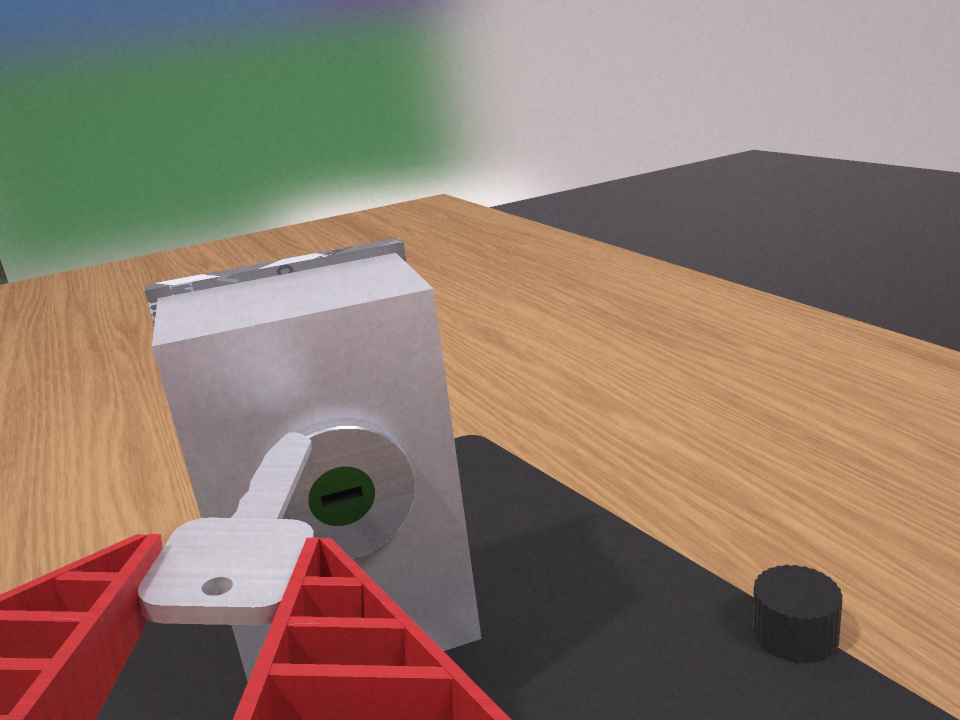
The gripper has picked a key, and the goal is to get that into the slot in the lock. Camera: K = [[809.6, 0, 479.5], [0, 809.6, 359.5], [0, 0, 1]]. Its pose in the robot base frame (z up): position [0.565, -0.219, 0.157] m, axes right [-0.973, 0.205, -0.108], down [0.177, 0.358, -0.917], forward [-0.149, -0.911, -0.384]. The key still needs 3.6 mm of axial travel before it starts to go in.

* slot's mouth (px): [342, 496]
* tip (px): [294, 437]
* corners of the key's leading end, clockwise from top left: [288, 432], [300, 432], [300, 441], [288, 441]
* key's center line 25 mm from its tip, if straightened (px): [313, 502]
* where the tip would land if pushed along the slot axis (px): [292, 429]
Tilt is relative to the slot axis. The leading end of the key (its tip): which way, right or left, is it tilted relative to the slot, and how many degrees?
Right, 18.8°
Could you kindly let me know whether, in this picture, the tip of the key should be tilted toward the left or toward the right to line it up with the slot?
The tip should be tilted toward the left.
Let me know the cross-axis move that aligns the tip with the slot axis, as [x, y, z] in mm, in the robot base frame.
[-6.6, -0.8, -17.2]
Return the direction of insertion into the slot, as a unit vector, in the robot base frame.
[0.12, -0.99, 0.00]
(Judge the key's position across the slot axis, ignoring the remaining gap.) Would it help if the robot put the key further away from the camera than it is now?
Yes
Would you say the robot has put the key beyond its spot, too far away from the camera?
No
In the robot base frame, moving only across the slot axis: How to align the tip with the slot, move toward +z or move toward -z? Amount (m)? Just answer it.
-z, 0.0172 m
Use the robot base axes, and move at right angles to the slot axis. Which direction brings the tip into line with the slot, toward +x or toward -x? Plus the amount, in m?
-x, 0.0066 m
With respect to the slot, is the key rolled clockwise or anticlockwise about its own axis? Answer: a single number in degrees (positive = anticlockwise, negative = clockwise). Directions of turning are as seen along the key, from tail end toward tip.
-7.7
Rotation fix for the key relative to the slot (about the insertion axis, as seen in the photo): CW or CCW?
CCW
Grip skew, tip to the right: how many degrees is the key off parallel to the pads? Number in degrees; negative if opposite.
0.0
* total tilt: 19.0 degrees
